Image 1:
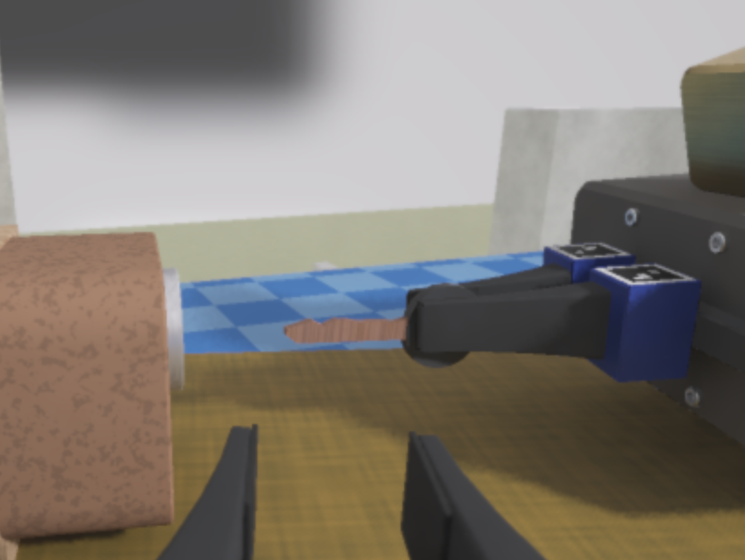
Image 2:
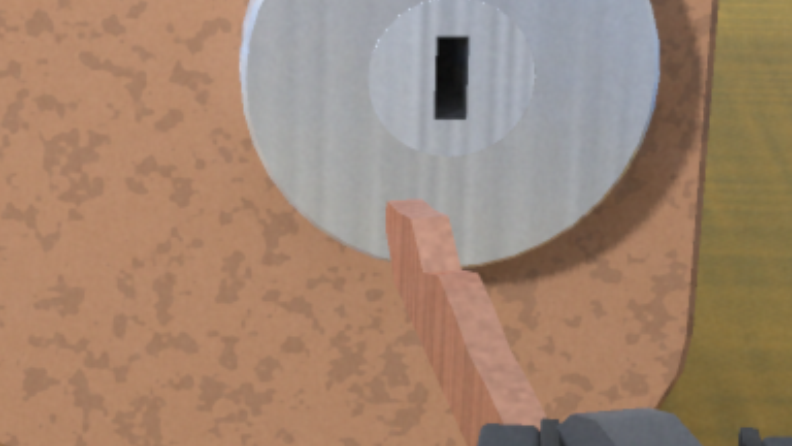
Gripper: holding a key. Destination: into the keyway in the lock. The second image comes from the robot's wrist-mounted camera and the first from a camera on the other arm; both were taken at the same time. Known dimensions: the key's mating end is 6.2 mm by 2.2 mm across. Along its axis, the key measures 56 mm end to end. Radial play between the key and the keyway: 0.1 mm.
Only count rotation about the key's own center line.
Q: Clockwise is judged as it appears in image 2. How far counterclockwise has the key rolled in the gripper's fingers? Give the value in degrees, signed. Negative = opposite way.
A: -1
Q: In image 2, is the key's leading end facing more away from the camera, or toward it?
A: Away
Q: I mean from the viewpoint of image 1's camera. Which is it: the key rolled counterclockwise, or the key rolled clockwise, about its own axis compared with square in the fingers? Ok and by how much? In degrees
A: Counterclockwise, 1°
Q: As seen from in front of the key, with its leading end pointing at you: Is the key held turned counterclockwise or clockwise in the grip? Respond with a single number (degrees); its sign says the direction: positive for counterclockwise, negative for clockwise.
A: +1
